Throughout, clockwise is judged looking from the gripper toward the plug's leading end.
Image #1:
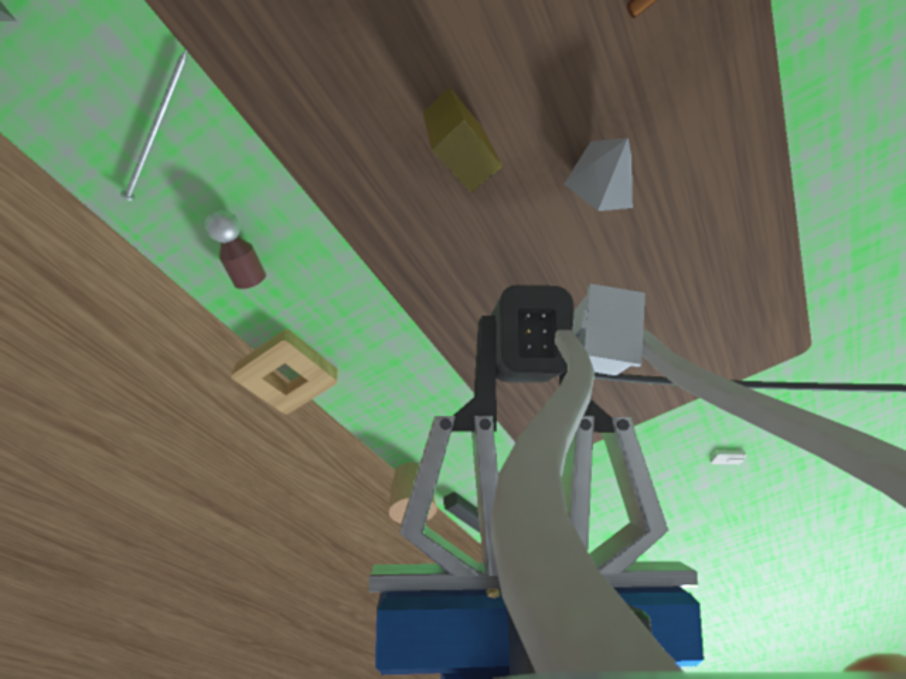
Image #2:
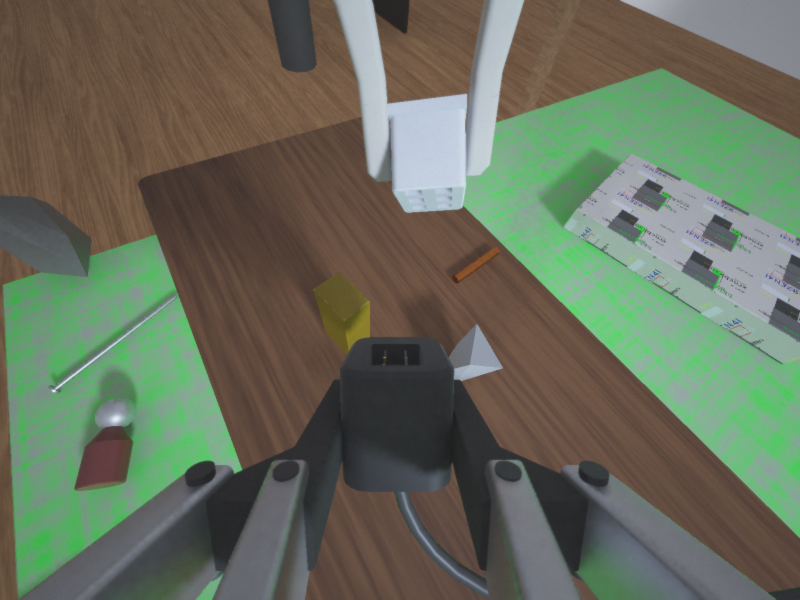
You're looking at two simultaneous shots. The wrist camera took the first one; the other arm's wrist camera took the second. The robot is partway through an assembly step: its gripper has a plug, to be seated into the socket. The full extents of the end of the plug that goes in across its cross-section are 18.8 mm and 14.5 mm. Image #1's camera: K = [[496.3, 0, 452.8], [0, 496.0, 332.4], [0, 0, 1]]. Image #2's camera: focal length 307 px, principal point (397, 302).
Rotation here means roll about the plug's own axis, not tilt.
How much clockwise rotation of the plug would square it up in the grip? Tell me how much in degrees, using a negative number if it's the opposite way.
-9
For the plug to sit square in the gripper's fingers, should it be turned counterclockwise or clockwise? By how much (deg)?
9° counterclockwise
